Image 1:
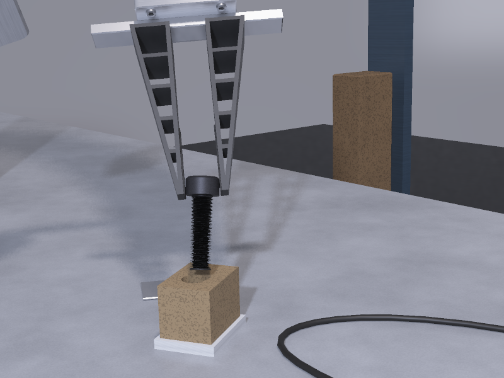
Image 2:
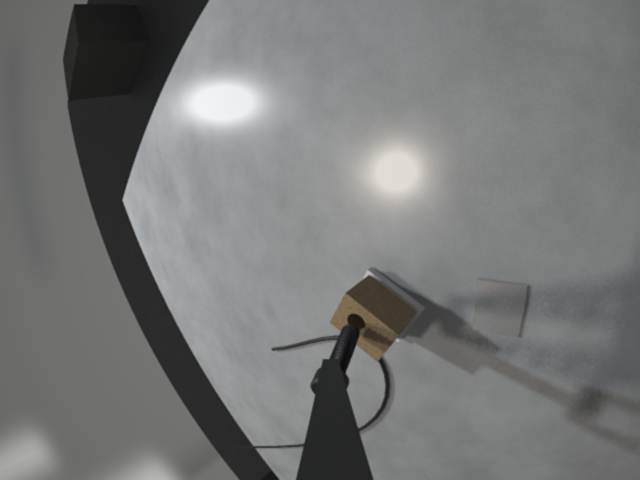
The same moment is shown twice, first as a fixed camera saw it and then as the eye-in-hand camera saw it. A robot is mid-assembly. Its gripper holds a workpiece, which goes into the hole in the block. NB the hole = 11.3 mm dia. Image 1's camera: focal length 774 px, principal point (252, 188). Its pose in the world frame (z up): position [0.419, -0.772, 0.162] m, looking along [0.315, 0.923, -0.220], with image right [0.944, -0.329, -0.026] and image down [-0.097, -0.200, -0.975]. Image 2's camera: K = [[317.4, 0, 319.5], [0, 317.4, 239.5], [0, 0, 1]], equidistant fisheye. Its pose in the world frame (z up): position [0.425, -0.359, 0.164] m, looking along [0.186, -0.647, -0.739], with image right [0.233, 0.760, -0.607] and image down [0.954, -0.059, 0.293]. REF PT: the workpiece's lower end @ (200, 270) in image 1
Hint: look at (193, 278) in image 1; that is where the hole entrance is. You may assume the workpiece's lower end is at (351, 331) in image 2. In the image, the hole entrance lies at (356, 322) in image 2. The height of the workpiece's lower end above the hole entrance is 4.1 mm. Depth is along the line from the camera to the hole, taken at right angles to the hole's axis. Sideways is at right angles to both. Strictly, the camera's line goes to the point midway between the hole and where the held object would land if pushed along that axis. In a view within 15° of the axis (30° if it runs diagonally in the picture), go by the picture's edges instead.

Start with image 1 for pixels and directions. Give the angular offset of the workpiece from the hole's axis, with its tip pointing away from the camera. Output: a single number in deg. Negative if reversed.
-19
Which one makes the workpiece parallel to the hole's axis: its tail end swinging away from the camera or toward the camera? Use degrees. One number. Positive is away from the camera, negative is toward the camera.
-19
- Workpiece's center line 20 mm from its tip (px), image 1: (201, 225)
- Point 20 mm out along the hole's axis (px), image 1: (191, 235)
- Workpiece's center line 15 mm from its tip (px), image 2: (343, 350)
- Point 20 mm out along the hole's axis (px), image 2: (334, 342)
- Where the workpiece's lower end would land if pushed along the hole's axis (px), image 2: (355, 327)
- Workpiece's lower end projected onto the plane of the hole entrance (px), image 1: (200, 278)
